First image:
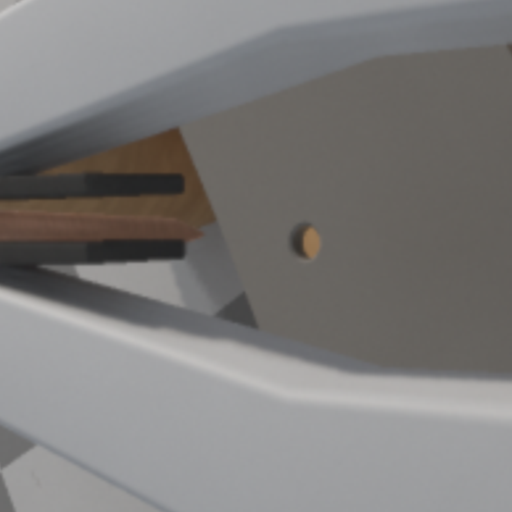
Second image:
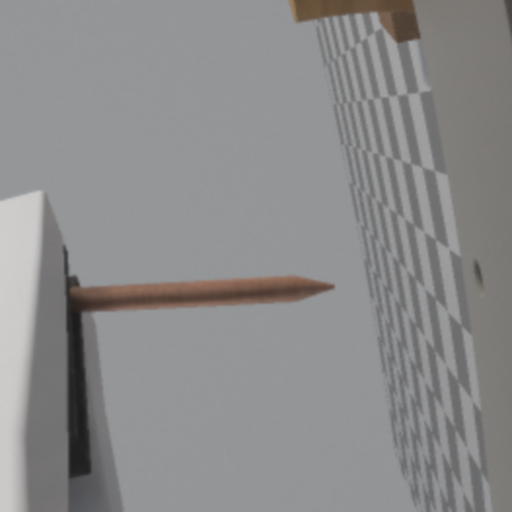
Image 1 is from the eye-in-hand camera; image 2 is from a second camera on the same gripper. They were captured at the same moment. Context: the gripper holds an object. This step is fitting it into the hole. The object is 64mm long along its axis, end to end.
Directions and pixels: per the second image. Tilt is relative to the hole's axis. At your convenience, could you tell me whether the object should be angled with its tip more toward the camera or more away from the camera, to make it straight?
Away
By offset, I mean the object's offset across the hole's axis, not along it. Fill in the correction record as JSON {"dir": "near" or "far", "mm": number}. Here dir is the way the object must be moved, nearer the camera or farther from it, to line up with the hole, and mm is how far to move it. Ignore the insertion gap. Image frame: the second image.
{"dir": "near", "mm": 1.1}
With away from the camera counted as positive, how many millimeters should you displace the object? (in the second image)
-1.1 mm
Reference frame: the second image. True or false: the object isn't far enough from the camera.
False
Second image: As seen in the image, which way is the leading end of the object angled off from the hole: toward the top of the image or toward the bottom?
bottom
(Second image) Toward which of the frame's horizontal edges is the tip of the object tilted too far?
Toward the bottom edge
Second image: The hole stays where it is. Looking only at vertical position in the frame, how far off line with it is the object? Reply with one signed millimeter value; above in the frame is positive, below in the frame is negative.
+2.6 mm
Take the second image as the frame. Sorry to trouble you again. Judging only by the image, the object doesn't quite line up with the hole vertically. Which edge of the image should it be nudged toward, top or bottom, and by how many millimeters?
Bottom, 2.6 mm
